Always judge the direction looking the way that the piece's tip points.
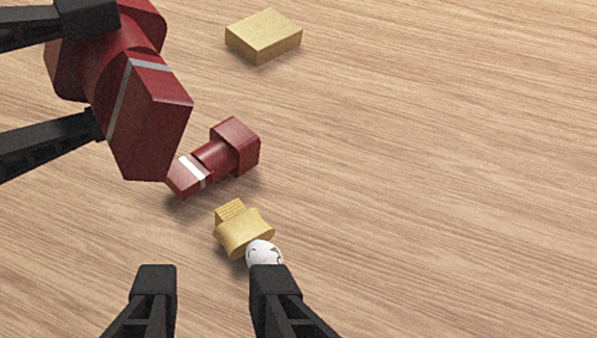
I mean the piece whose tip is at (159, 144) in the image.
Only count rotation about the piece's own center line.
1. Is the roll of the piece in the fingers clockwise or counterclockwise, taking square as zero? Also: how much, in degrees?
26.3° counterclockwise
